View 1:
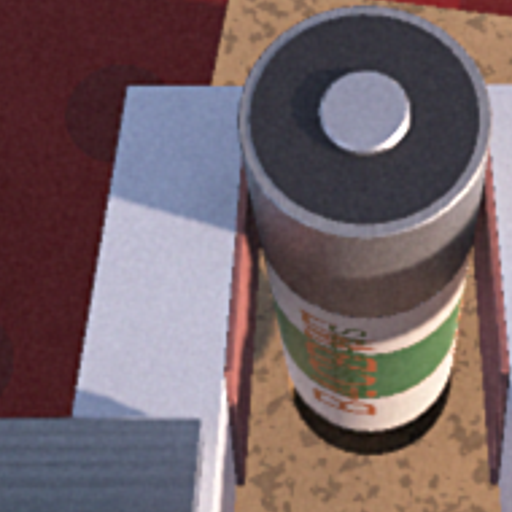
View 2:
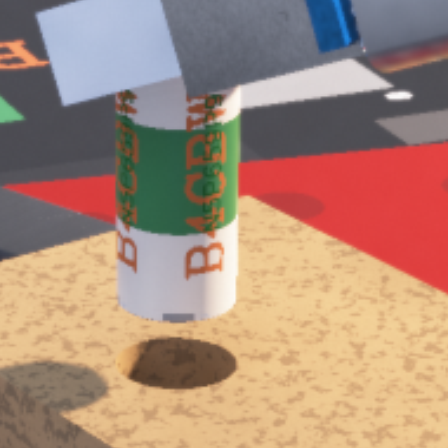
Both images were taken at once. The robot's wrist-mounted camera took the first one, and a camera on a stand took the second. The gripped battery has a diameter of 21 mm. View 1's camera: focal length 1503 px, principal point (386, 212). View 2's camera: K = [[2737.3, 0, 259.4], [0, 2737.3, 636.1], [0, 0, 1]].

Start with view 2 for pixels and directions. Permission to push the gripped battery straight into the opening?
Yes. It's lined up and straight, so guide it straight in.
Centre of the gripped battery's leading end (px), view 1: (369, 348)
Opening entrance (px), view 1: (370, 374)
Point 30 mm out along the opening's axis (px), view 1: (370, 307)
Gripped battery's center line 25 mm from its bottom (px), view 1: (368, 286)
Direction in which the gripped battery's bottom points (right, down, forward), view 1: [-0.01, 0.36, 0.93]
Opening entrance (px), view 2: (176, 363)
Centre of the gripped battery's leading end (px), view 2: (176, 299)
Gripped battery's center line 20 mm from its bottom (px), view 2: (177, 192)
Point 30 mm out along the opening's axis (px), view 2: (178, 204)
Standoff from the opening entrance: 12.3 mm
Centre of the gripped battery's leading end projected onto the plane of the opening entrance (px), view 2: (175, 363)
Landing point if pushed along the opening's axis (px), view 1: (369, 374)
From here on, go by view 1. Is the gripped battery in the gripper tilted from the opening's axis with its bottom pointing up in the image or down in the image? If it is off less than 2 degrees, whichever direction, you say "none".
none
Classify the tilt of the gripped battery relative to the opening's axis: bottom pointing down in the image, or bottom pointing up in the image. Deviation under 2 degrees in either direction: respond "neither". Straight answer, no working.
neither
